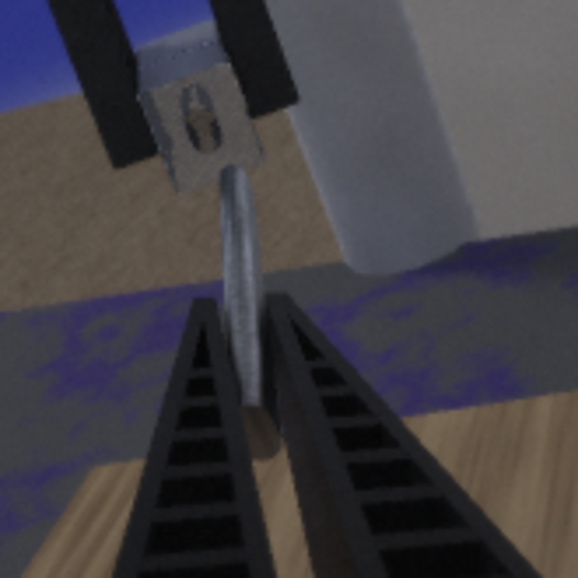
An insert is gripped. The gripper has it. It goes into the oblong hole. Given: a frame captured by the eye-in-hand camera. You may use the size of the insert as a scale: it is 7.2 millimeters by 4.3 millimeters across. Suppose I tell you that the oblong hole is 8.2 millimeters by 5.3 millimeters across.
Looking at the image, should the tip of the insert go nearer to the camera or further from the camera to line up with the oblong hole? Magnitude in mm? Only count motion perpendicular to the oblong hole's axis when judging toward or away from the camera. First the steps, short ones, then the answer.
Tip at x=236, y=185, oblong hole at x=203, y=131
Gap along the axis ≈ 10.6 mm
Pushed straight in, it lands at x=230, y=165
Its miss has a component of 39.6 px further from the camera
Scale that way ≈ 5.73 px/mm
Offset = 39.6 / 5.73 = 6.9 mm
So: Nearer, 6.9 mm

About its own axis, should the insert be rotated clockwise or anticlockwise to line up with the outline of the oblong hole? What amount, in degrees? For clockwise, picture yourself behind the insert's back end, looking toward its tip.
Clockwise, 4 degrees

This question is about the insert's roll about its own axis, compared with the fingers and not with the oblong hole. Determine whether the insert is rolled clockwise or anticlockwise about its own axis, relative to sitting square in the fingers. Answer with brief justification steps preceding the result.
Across its tip, its midline runs from x=223, y=190 to x=248, y=179
Square in the fingers, that would run from x=222, y=185 to x=249, y=184
So it's rolled about 22° anticlockwise
So: Anticlockwise

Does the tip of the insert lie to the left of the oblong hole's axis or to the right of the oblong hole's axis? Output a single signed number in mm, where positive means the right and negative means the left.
2.9
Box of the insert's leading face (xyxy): [219, 164, 252, 205]
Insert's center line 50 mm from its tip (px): x=247, y=320
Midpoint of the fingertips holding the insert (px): x=240, y=325
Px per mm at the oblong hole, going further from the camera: 5.8
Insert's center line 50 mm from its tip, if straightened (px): x=271, y=312
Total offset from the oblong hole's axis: 7.5 mm
